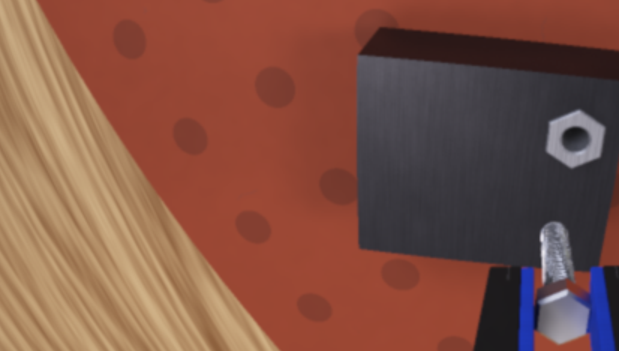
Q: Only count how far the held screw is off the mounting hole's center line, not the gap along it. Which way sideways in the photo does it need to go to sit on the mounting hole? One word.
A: right
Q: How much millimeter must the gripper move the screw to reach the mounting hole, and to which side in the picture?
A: 7.0 mm to the right
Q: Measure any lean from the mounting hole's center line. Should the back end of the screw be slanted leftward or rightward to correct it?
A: It should be slanted leftward.
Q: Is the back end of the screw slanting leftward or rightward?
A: It slants rightward.
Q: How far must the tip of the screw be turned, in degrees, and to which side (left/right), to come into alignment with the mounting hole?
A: 2 degrees, right
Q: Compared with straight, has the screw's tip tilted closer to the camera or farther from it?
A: Farther from the camera.
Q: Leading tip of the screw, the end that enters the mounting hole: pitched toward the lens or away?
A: Away
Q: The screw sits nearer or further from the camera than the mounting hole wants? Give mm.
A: Further, 6.9 mm.
